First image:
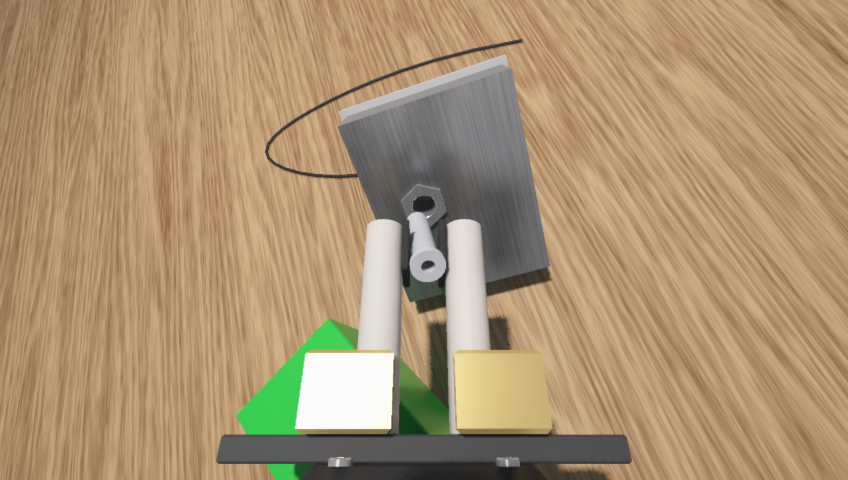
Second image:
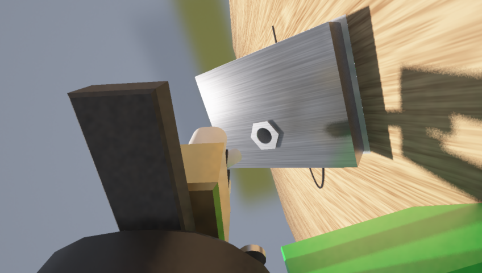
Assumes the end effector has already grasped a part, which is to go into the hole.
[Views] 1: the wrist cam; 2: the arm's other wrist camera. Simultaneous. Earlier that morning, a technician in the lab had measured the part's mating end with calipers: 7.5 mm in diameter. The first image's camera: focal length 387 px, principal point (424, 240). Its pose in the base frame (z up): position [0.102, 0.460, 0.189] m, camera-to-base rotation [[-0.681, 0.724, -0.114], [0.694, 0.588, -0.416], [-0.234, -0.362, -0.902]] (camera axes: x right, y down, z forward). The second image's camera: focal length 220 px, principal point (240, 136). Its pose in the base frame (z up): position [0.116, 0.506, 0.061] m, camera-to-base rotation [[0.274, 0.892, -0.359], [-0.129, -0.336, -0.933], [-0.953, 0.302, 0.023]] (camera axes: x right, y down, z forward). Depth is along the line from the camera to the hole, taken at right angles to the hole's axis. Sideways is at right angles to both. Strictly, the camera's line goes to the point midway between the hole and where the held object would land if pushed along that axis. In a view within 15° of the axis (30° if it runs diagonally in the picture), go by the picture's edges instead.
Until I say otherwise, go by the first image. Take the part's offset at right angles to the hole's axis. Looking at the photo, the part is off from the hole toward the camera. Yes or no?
Yes
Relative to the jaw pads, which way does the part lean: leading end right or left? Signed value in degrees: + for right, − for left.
-7
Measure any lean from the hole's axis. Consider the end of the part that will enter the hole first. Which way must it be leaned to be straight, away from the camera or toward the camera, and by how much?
Toward the camera, 2°
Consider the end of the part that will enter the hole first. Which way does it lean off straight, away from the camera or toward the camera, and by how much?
Away from the camera, 2°
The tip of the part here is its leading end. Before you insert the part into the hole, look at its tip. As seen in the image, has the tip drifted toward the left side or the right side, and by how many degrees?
The left side, 6 degrees
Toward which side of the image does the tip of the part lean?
Left
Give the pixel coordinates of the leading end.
(417, 222)
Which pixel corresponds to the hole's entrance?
(424, 206)
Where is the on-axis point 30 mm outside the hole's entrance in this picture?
(424, 240)
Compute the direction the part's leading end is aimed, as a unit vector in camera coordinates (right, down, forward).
[-0.11, -0.43, 0.90]
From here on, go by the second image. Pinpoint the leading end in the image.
(235, 155)
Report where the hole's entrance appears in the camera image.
(264, 136)
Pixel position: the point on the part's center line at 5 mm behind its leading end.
(229, 158)
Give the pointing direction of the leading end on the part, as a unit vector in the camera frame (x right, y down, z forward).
[0.60, -0.25, 0.76]
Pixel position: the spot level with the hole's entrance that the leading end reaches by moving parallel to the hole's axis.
(258, 138)
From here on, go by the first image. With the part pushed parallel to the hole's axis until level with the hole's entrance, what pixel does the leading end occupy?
(417, 198)
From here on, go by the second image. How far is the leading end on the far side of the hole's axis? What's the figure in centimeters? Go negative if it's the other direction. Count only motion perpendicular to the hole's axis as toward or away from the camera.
0.45
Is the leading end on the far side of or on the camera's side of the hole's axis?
far side
